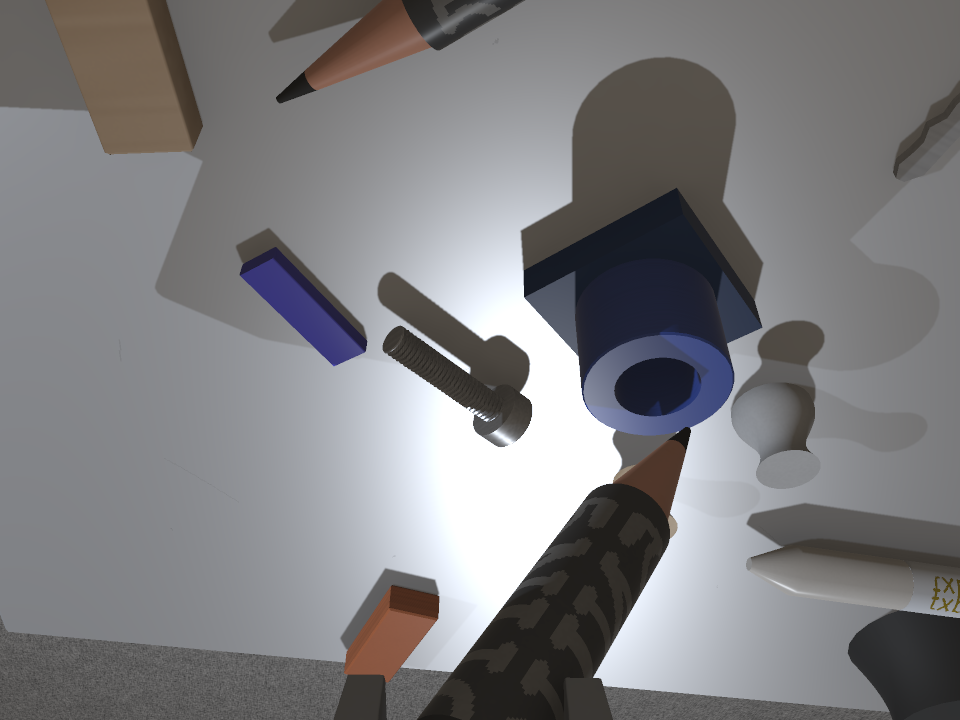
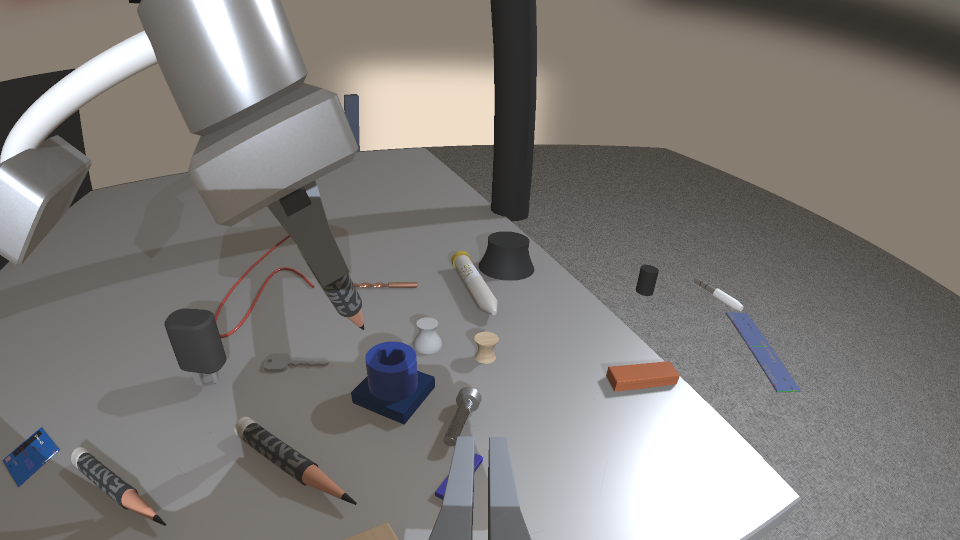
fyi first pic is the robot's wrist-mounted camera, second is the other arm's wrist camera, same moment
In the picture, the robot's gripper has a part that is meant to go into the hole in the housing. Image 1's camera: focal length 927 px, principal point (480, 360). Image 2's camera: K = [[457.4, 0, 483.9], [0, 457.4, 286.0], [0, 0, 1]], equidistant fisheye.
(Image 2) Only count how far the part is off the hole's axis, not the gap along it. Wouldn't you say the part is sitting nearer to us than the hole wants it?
Yes

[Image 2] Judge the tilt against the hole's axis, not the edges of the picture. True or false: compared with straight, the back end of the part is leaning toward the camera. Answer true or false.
true

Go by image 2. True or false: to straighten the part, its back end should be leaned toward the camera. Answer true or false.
false

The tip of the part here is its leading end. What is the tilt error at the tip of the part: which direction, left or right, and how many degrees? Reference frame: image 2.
Right, 10°

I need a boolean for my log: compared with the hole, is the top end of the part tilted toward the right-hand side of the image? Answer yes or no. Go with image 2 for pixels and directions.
no

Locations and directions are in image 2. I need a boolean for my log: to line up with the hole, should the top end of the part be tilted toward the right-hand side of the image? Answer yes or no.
yes

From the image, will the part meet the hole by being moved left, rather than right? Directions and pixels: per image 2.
No

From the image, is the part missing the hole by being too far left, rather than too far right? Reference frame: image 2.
Yes
